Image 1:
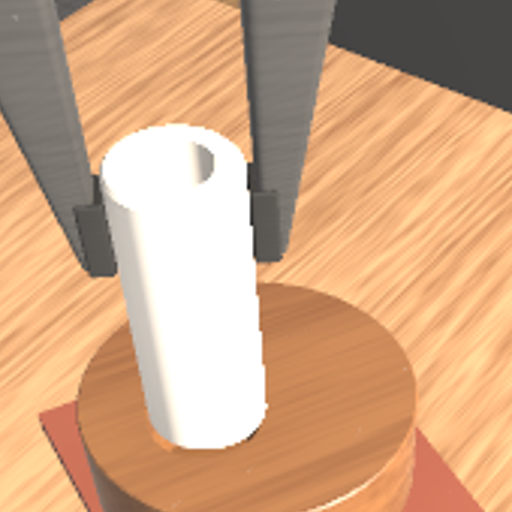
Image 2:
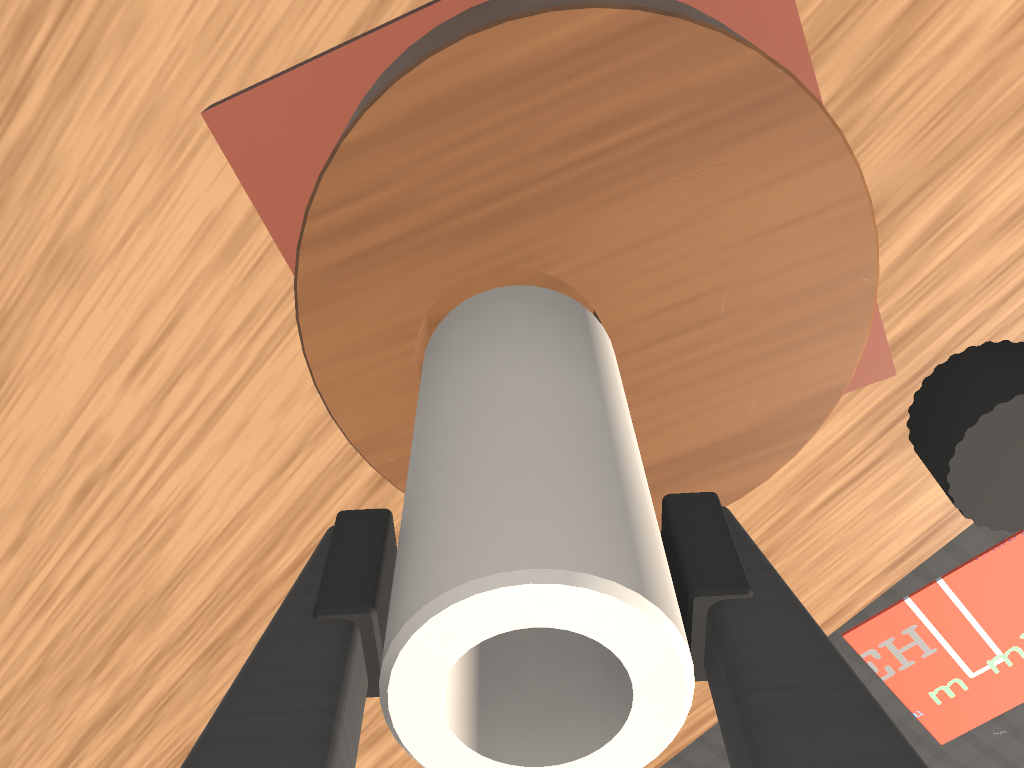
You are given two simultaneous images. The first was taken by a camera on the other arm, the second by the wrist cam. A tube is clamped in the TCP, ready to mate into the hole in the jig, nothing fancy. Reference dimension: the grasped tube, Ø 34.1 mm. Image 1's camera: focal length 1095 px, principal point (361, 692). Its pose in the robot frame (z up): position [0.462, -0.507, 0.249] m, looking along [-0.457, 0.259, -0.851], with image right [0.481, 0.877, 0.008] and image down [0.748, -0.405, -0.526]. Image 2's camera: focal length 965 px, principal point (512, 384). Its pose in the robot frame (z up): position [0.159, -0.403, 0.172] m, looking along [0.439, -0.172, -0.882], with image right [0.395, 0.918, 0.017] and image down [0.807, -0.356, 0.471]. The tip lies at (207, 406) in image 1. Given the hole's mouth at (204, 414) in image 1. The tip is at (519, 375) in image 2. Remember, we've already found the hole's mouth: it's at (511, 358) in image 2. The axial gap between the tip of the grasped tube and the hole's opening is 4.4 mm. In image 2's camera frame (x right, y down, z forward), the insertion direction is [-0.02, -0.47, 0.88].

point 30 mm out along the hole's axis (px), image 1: (191, 332)
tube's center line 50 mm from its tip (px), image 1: (185, 257)
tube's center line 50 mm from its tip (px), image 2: (529, 553)
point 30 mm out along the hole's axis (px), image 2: (514, 446)
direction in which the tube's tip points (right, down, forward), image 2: [-0.02, -0.47, 0.88]
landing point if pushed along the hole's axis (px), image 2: (518, 363)
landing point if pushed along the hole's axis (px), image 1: (208, 417)
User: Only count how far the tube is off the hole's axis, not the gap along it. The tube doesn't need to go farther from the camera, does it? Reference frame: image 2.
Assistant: No, it doesn't.
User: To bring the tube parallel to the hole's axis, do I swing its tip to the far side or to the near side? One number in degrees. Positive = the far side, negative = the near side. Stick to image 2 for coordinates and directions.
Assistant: 0.1
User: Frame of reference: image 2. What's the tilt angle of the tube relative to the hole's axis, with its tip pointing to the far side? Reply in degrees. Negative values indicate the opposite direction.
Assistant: -0.1
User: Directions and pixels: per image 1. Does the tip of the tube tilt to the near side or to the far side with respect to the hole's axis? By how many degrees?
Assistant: far side, 0.1 degrees
